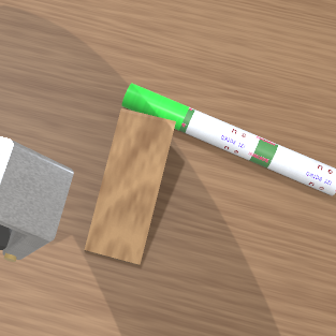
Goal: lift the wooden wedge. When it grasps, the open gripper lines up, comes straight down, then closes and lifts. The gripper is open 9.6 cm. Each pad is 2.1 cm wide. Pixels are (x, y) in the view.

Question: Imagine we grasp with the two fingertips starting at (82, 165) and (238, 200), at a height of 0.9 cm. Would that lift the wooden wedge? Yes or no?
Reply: Yes
